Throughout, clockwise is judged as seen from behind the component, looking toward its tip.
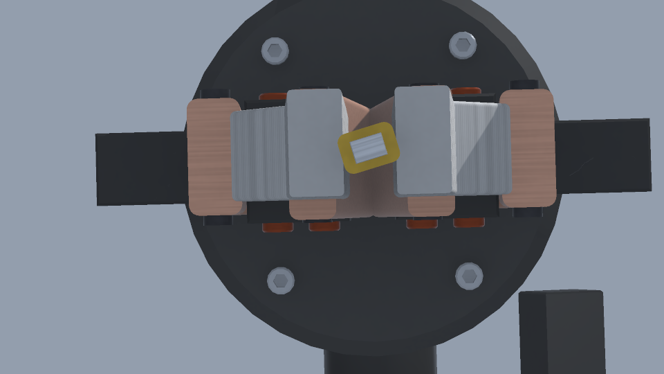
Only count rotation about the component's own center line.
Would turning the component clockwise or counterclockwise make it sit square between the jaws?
Counterclockwise
